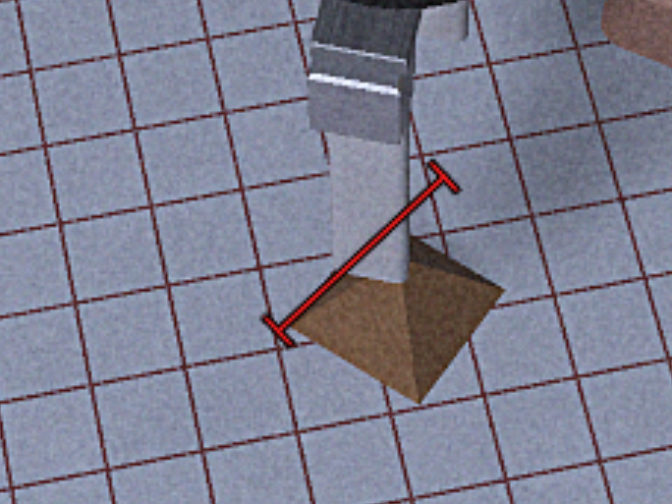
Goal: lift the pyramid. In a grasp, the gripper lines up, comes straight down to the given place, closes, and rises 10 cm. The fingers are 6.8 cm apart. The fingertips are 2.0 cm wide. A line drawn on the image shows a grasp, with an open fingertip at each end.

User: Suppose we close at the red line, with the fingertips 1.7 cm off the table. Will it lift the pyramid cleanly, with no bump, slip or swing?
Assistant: No.
